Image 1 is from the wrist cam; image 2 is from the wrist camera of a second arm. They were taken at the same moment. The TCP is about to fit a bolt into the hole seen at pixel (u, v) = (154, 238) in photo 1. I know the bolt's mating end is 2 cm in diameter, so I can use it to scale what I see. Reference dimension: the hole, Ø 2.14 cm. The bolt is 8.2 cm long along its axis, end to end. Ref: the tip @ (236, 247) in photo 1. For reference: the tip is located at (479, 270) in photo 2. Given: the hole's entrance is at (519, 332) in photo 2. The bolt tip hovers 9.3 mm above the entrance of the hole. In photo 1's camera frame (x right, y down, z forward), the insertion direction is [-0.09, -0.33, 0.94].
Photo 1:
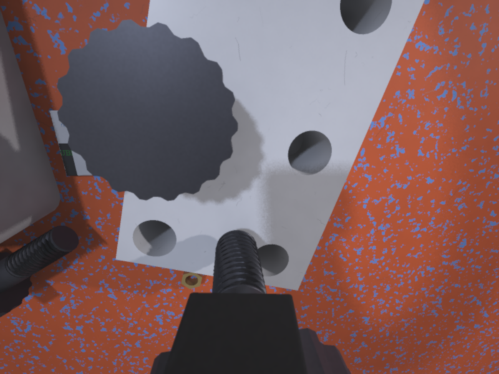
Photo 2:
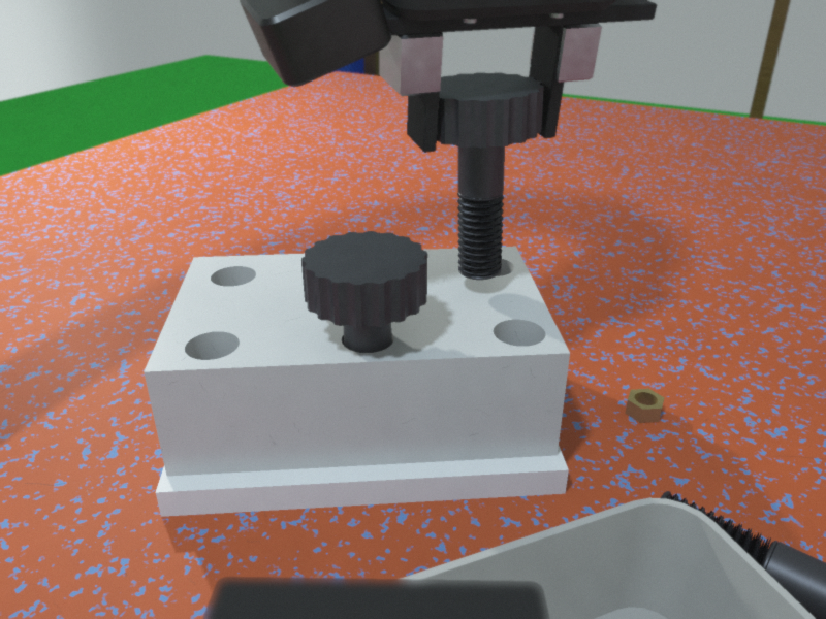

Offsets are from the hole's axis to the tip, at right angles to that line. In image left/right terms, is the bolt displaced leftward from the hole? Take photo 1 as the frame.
No

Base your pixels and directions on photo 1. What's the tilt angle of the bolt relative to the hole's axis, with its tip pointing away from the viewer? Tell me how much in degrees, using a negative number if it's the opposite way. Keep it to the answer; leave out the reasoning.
+2

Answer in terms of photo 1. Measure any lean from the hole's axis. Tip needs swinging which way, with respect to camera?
Toward the camera.
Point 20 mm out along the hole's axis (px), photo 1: (141, 264)
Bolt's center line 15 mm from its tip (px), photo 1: (237, 266)
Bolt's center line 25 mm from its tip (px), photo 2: (480, 219)
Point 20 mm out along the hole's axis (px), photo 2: (522, 289)
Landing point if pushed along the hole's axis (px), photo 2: (478, 288)
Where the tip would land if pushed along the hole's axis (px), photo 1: (235, 236)

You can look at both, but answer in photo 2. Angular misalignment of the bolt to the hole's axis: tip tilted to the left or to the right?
Right

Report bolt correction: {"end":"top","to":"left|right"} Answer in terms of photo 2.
{"end":"top","to":"right"}
